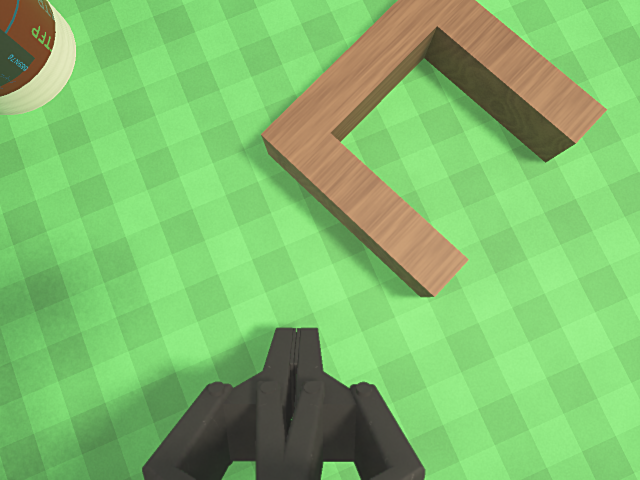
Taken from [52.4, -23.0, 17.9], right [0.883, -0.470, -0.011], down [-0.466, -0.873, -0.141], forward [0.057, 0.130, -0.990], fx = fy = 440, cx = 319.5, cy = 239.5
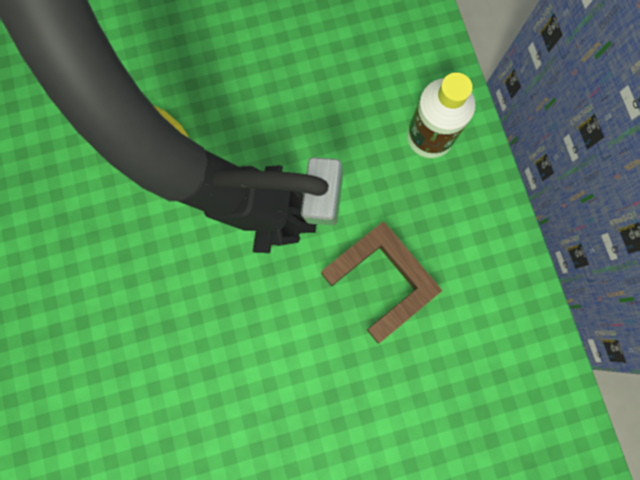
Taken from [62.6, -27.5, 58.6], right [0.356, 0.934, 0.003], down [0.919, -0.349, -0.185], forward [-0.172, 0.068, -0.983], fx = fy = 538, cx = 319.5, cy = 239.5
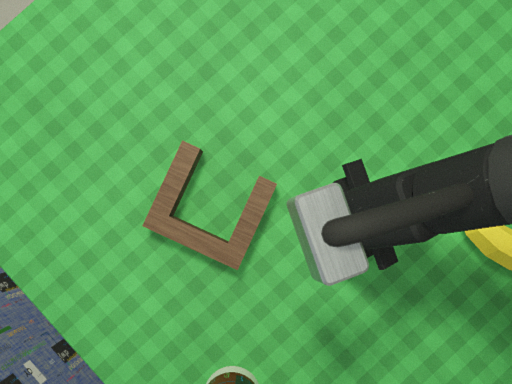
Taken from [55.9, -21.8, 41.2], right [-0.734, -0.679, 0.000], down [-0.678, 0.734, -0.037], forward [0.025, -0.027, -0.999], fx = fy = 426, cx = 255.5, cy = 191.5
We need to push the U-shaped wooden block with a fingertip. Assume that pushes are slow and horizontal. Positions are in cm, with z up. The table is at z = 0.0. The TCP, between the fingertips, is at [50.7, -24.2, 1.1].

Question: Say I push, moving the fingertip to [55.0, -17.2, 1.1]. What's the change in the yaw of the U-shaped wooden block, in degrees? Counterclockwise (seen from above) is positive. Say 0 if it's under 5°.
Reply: -18
